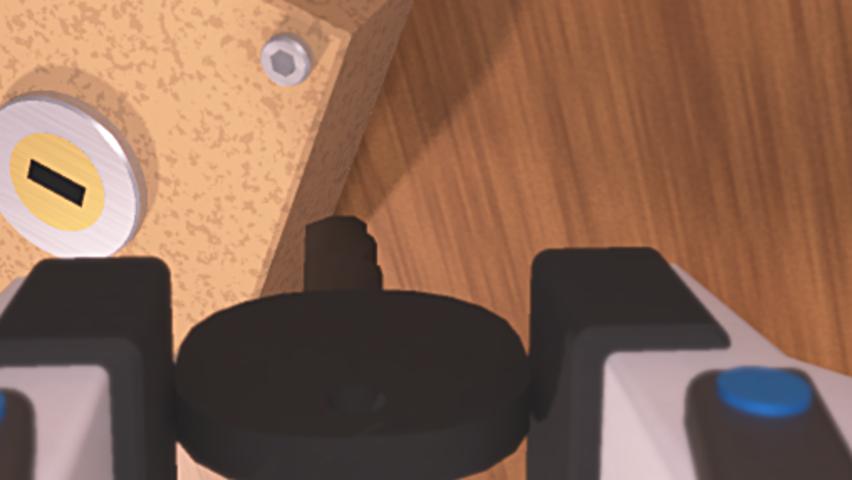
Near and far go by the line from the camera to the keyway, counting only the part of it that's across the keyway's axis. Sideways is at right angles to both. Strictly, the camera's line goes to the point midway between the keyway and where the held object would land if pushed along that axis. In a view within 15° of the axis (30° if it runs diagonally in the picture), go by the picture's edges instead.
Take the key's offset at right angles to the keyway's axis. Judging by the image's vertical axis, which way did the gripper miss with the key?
Down
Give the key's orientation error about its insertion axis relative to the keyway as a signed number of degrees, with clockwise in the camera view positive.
-21°
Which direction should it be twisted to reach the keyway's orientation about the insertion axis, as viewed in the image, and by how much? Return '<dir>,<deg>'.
clockwise,21
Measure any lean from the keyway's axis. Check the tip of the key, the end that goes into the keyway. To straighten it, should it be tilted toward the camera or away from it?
Toward the camera
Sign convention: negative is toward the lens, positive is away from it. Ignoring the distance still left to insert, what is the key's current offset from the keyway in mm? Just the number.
-33.3
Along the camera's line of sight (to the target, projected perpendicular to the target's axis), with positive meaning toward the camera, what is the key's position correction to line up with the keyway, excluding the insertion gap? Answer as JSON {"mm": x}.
{"mm": -33.3}
